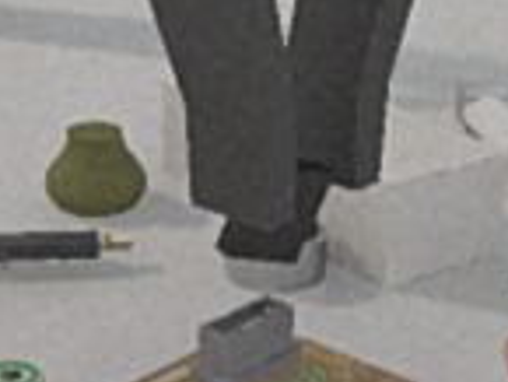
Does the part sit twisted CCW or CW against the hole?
It sits twisted 18° CW.

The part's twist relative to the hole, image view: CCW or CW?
CW

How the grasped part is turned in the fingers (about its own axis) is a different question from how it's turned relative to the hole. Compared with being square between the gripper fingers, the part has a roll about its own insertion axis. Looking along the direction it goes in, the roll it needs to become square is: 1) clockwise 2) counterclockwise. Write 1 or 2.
2

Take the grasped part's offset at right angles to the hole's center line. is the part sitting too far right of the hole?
yes

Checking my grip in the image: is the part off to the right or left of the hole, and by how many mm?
Right, 1.7 mm

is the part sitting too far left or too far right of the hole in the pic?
too far right

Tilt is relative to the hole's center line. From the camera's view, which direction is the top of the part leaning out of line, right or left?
Right
